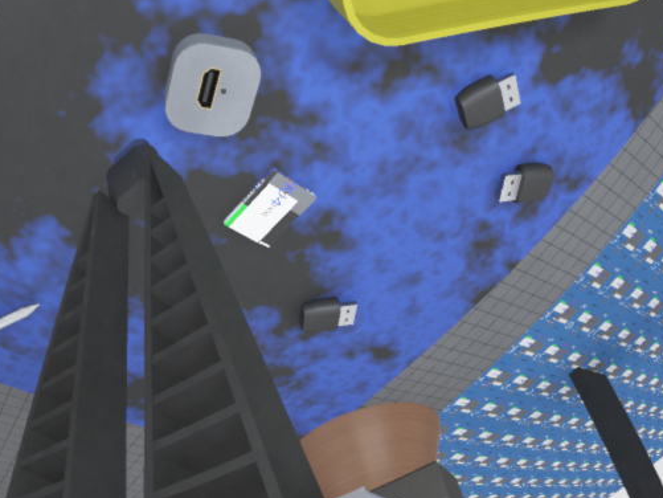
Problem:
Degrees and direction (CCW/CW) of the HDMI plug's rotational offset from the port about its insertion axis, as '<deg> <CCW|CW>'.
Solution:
38 CW
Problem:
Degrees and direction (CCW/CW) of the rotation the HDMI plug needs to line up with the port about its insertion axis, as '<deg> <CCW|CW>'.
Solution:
38 CCW
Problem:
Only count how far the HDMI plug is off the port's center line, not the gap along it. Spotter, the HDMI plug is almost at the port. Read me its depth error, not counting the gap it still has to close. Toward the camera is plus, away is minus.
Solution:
-15 mm
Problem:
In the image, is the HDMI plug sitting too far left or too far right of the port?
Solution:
Left
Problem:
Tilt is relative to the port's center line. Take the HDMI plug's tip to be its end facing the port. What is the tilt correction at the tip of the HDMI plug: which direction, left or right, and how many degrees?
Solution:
Right, 8°
